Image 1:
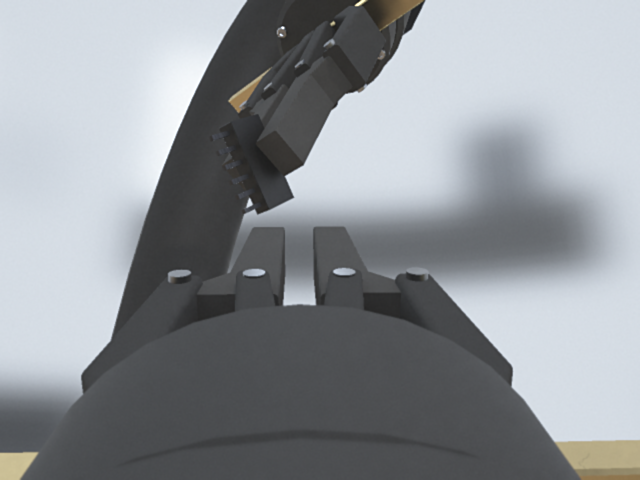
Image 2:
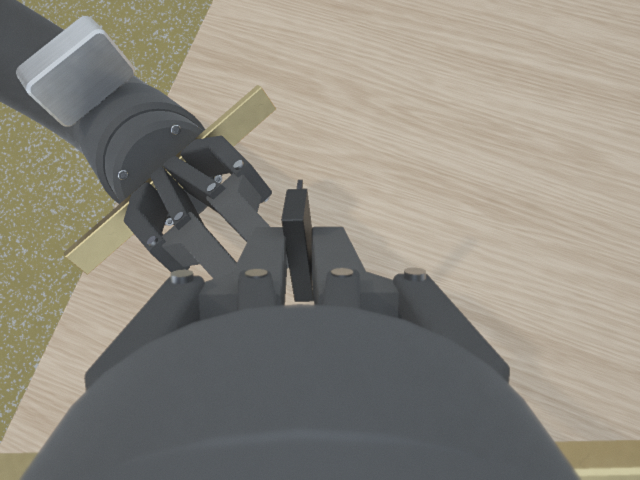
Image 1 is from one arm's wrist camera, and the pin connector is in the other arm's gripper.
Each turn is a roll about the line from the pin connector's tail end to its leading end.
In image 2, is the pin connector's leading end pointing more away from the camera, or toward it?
away
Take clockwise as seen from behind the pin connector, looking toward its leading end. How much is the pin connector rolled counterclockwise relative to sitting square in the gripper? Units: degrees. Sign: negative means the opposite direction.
6
